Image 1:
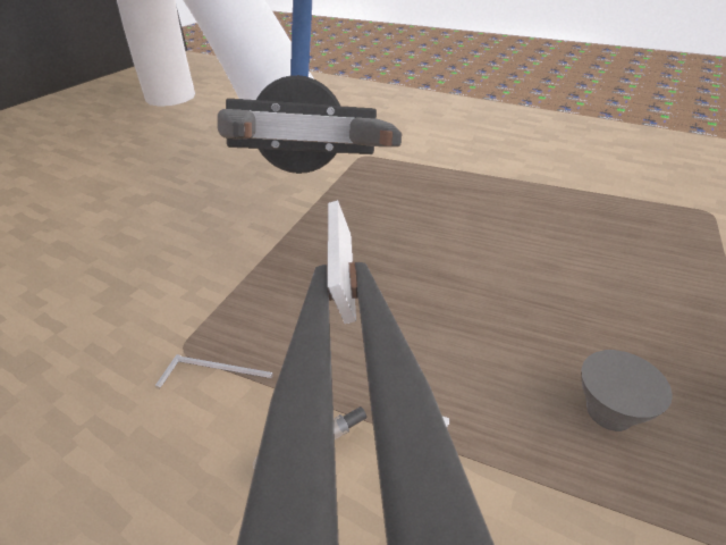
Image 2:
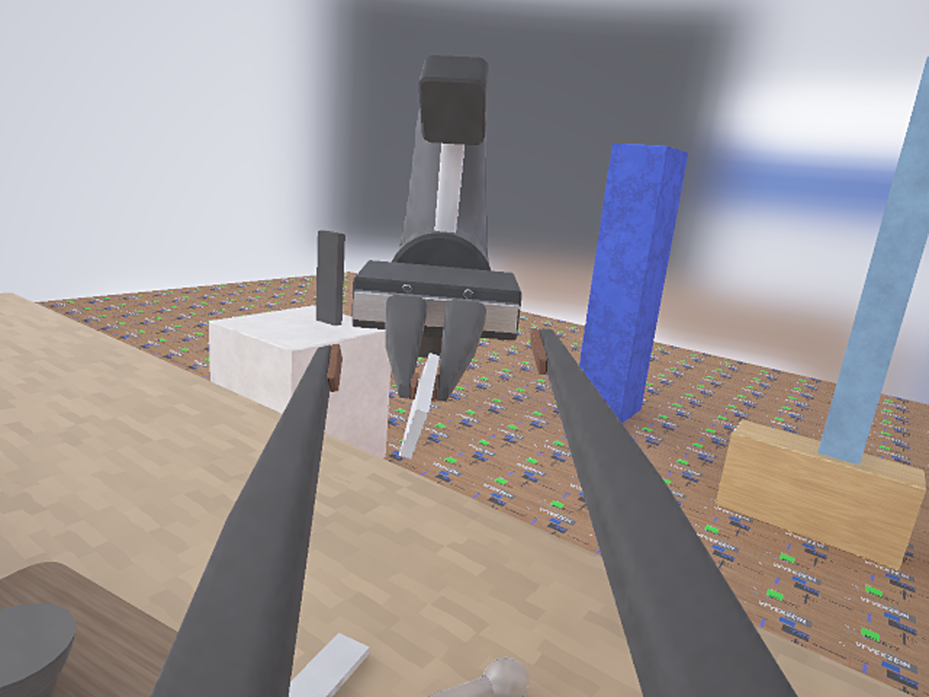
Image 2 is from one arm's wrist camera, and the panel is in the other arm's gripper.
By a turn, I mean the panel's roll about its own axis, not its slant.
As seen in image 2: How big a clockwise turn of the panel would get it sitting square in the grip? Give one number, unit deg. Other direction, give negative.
-15
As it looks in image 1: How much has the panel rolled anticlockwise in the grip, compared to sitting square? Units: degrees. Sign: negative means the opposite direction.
15
